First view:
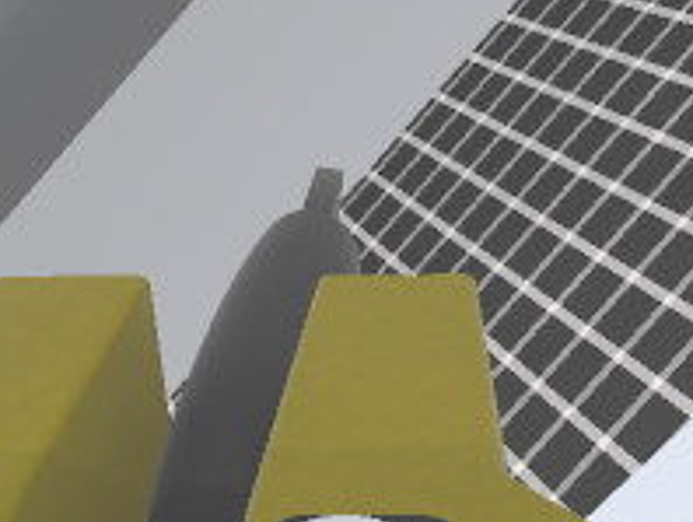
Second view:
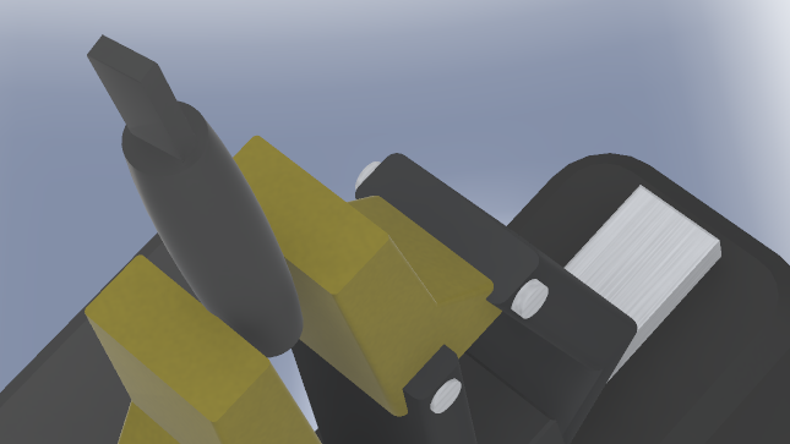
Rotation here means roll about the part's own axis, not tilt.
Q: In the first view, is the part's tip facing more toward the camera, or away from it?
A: away
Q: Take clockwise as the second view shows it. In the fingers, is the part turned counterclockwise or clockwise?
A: counterclockwise
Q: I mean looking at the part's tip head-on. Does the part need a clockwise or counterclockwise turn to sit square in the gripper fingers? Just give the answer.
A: clockwise
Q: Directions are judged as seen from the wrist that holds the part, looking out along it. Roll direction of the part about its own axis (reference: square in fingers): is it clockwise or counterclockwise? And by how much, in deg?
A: clockwise, 9.2°
